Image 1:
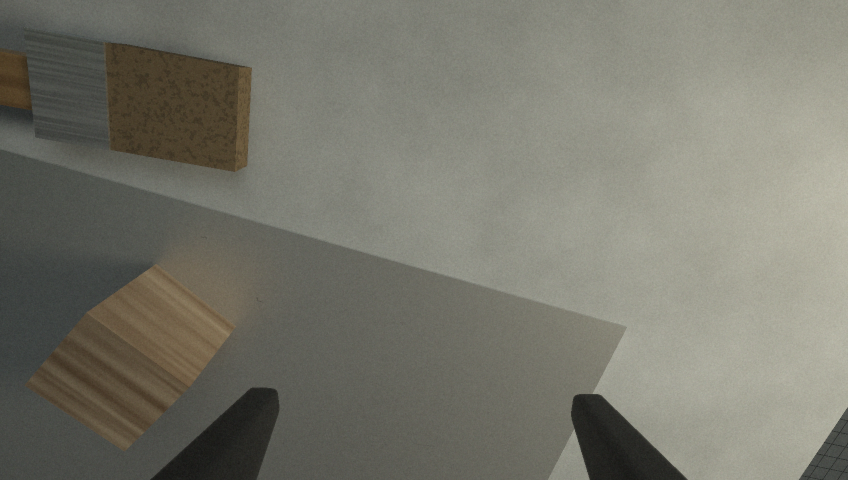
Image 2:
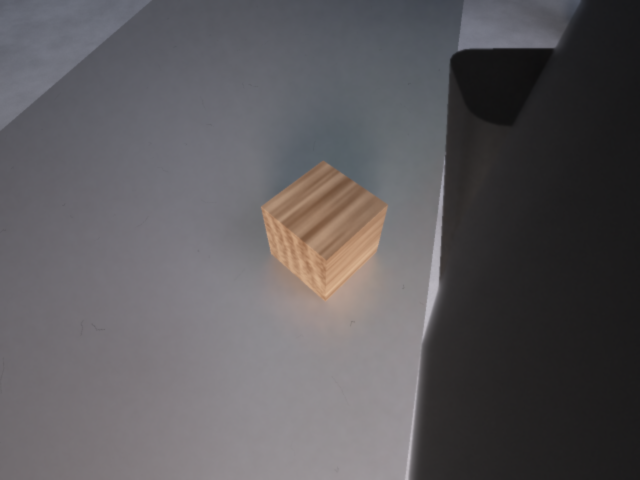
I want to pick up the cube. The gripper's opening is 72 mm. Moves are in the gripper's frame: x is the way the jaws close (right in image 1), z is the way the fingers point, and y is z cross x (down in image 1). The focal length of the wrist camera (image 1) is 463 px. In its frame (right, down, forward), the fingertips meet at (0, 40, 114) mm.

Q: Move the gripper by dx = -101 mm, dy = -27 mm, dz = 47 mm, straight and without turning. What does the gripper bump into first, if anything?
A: Nothing

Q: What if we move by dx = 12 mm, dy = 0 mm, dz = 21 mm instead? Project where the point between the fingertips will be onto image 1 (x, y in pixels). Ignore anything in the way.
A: (467, 355)

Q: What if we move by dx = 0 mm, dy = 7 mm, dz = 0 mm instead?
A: (424, 426)

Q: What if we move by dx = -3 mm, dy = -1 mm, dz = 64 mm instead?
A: (418, 286)
